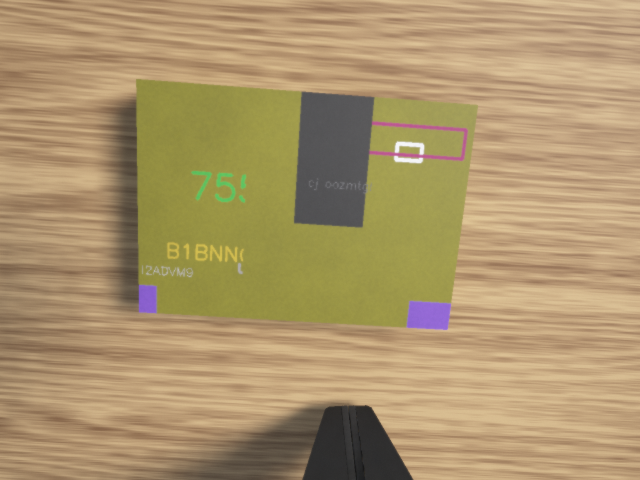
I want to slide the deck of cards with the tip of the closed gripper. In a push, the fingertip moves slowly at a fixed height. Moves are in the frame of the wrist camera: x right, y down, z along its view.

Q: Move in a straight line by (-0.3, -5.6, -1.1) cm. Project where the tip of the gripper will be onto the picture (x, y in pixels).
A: (340, 229)

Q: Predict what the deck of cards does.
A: It slides, and turns counterclockwise by about 15° (seen from above).

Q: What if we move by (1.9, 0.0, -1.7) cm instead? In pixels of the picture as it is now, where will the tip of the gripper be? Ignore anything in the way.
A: (422, 434)
